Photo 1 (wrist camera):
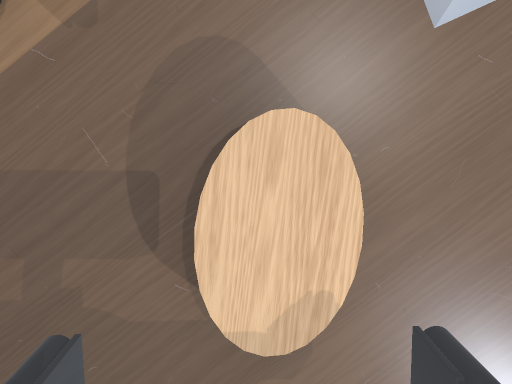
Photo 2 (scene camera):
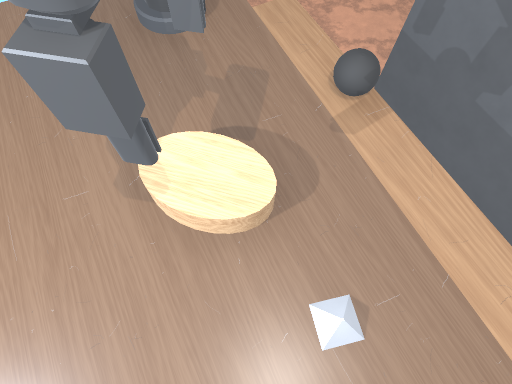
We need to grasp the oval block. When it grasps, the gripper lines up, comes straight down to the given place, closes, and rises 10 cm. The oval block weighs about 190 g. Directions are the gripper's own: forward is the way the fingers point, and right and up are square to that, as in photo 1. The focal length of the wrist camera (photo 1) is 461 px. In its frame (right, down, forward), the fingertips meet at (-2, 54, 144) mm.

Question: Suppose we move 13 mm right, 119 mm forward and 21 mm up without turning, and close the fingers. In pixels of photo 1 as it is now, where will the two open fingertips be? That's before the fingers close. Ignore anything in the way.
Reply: (178, 223) and (359, 219)

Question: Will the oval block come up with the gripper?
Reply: Yes.

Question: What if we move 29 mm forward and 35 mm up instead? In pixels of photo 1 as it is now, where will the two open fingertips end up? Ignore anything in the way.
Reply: (105, 234) and (385, 229)

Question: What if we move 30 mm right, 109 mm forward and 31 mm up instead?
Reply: (206, 206) and (395, 203)

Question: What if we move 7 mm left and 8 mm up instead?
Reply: (60, 343) and (390, 335)

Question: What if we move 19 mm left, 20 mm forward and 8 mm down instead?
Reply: (52, 362) and (338, 355)
